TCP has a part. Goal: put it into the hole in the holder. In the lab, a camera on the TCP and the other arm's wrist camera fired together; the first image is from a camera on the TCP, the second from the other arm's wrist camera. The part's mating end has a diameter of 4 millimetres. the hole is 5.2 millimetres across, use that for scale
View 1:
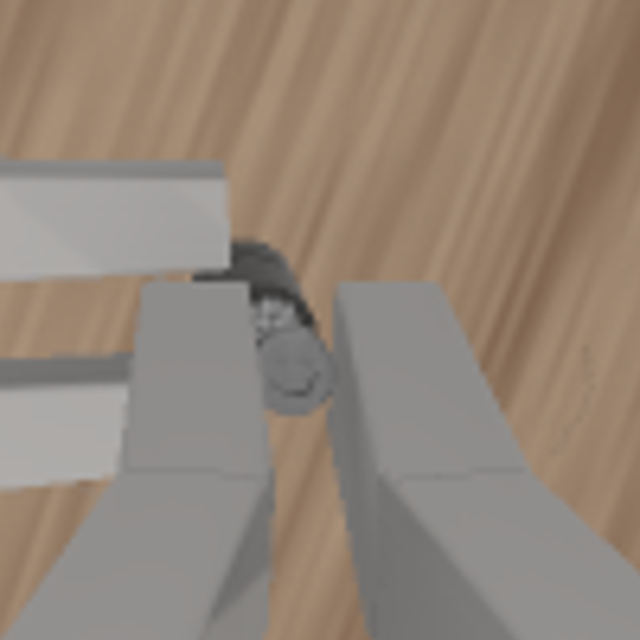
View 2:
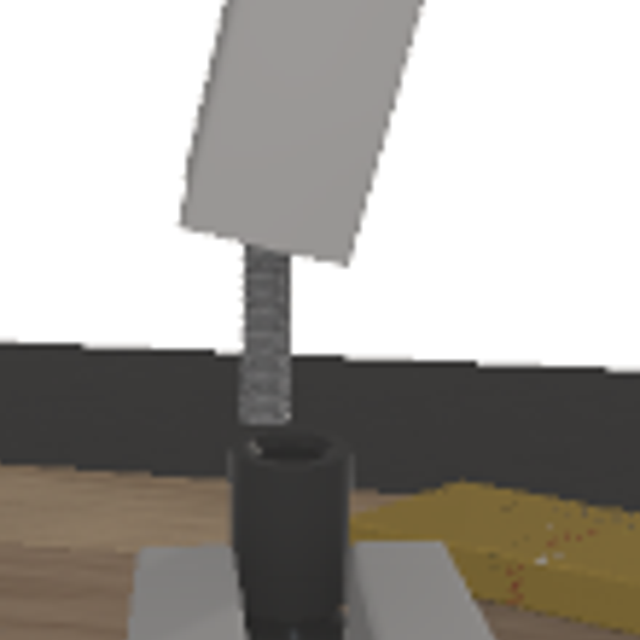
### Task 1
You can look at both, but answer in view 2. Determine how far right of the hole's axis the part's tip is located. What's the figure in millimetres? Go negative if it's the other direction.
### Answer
-2.1

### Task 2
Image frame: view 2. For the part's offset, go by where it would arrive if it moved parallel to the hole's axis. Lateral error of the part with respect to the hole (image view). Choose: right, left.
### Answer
Left
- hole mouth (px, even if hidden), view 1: (260, 340)
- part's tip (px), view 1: (272, 320)
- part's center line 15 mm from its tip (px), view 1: (287, 360)
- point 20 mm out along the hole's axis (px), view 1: (278, 396)
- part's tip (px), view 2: (264, 417)
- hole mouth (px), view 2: (291, 447)
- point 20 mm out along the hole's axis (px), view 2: (296, 192)
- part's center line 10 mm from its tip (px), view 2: (266, 293)
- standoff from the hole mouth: 2.1 mm
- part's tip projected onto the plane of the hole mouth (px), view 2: (264, 443)
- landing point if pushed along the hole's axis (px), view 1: (270, 315)

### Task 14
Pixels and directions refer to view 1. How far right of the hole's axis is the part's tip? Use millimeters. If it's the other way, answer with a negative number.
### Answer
0.8
